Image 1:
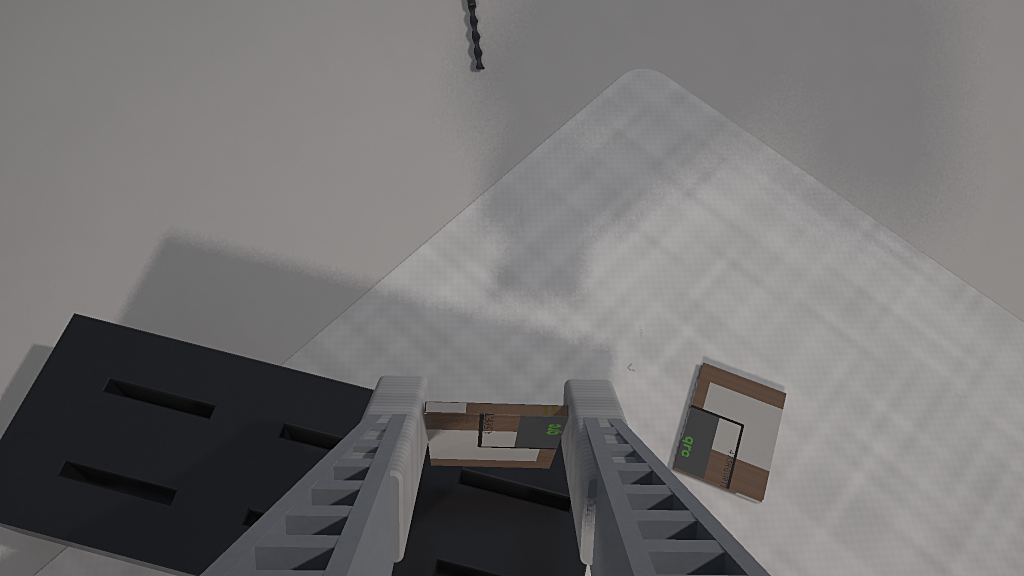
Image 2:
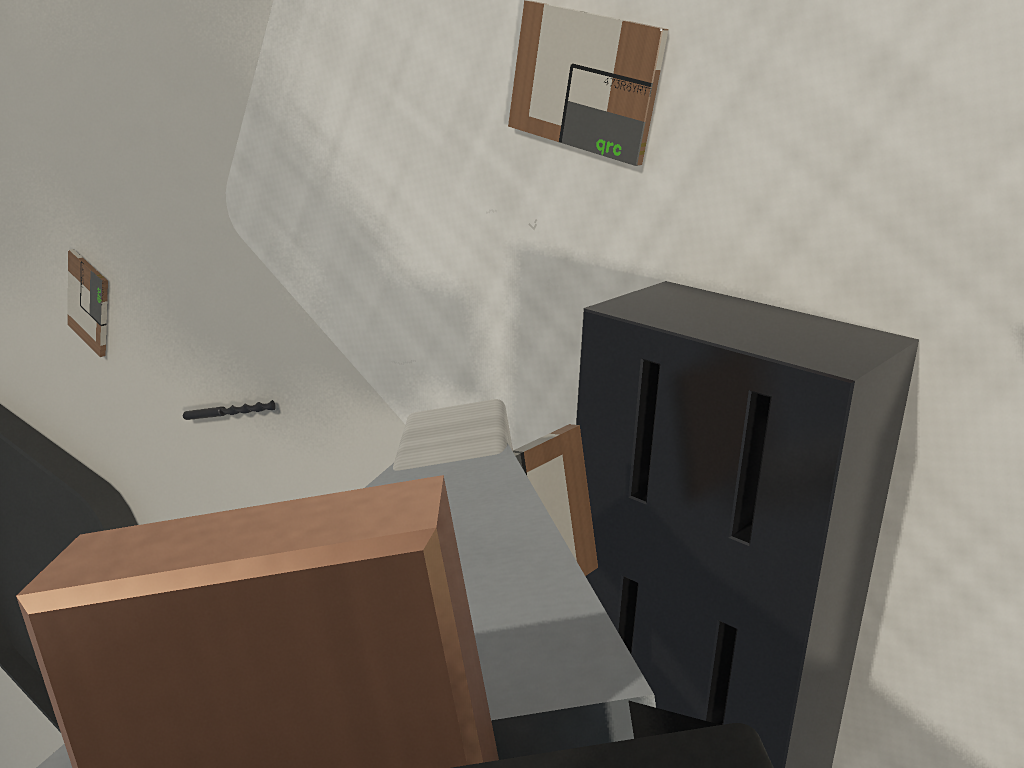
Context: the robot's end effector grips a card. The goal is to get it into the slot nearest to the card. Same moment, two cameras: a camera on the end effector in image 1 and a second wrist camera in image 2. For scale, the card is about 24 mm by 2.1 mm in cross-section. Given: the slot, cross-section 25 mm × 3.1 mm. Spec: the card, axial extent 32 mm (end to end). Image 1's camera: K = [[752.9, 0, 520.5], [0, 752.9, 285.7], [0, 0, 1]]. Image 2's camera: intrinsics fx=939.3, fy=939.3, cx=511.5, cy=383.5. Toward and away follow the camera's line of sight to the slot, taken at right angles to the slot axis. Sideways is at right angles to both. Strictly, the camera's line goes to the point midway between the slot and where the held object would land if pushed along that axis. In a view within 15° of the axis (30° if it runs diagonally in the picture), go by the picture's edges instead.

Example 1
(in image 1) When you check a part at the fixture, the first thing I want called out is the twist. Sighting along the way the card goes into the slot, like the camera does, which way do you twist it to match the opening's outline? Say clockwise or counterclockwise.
clockwise
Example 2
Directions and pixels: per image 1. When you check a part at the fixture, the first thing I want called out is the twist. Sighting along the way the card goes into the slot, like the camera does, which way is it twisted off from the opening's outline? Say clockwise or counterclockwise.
counterclockwise
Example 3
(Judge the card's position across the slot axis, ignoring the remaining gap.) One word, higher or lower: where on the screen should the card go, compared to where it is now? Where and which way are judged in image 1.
lower
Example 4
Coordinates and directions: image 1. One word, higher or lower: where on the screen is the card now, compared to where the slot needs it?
higher
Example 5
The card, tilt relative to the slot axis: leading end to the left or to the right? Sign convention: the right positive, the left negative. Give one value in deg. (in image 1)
0
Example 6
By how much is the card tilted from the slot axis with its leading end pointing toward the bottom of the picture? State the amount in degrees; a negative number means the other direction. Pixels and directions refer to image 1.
+1
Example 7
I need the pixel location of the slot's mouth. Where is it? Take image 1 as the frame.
(515, 490)
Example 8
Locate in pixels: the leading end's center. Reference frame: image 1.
(490, 462)
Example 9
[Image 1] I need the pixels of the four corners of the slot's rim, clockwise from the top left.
(462, 469), (572, 497), (569, 511), (458, 482)
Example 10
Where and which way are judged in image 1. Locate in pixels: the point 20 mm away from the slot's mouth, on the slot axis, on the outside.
(522, 467)
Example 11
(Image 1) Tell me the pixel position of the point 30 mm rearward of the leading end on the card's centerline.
(496, 412)
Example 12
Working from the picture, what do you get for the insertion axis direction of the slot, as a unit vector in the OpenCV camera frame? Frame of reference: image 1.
[-0.08, 0.47, 0.88]
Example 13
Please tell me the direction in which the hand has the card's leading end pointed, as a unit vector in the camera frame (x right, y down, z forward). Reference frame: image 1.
[-0.07, 0.48, 0.87]
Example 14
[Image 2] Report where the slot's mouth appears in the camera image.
(643, 433)
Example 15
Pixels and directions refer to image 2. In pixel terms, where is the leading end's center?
(584, 496)
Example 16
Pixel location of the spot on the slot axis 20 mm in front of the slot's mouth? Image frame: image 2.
(571, 471)
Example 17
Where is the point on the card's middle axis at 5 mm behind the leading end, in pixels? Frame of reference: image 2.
(565, 507)
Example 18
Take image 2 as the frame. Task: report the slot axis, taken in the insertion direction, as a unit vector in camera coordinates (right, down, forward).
[0.65, -0.25, 0.71]
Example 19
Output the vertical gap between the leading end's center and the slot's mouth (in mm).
14.9 mm
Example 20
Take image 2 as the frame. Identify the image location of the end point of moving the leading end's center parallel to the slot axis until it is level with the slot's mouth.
(636, 466)
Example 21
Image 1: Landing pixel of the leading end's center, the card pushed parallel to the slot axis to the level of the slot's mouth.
(487, 479)
